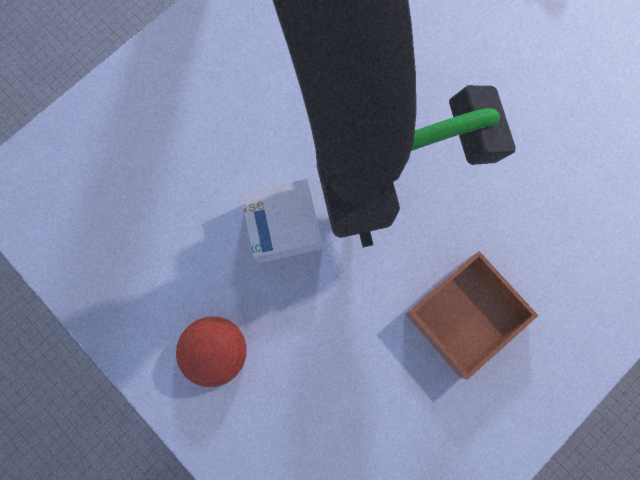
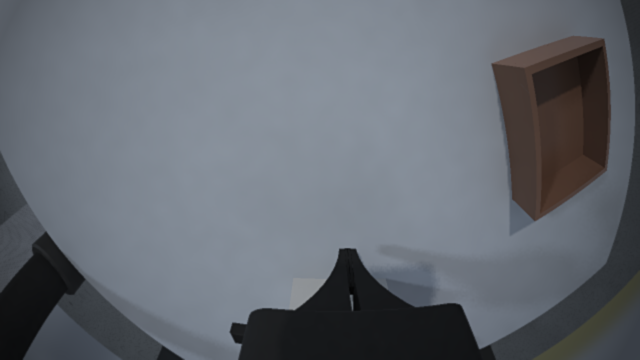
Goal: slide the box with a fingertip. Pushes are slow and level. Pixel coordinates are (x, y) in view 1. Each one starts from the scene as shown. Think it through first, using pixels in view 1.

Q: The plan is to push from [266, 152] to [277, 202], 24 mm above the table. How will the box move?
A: Center of mass: [282, 221]
The line of the push goes through the center of mass.
That leaves almost no lever to turn it.
Answer: It slides along with almost no turn.

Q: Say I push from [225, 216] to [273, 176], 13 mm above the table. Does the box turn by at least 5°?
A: Center of mass: [282, 221]
Looking along the push, its line passes 44 mm left of the center of mass.
Pushing on the left turns it clockwise.
Answer: Yes.

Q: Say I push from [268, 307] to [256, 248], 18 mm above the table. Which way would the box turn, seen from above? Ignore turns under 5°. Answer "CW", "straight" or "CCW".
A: Center of mass: [282, 221]
Looking along the push, its line passes 31 mm left of the center of mass.
Pushing on the left turns it clockwise.
Answer: CW
